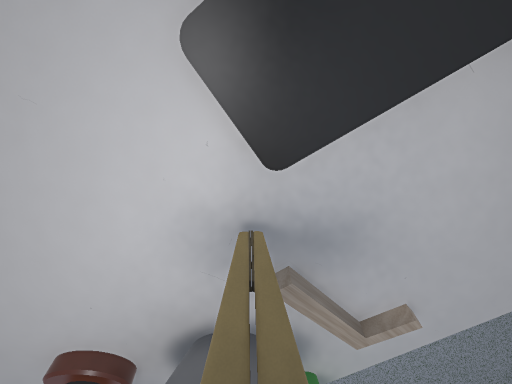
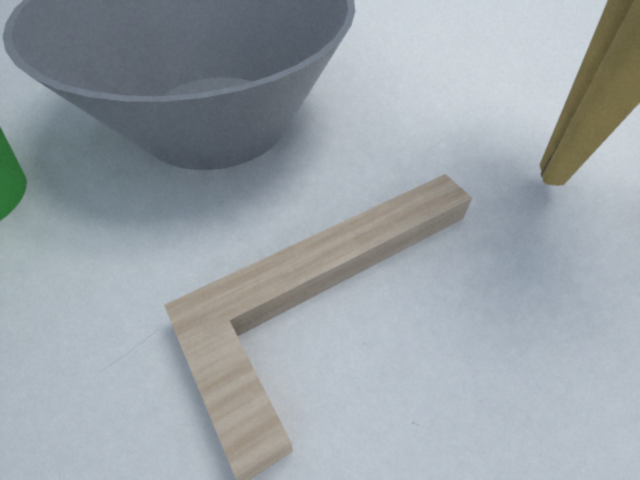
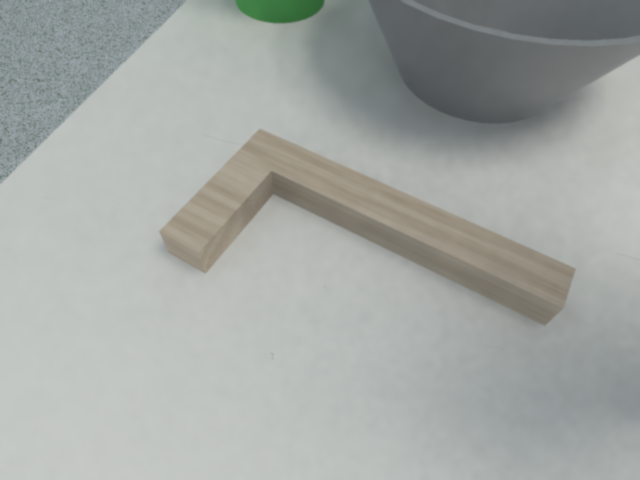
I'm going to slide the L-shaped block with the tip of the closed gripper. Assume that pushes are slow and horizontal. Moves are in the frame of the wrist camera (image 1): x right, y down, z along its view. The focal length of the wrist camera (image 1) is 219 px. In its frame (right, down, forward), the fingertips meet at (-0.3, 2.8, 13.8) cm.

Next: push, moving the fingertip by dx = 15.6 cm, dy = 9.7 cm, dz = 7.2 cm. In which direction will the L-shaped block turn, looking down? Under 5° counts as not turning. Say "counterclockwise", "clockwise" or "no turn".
clockwise

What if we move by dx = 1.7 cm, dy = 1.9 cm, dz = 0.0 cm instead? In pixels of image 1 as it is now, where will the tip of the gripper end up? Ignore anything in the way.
(277, 266)
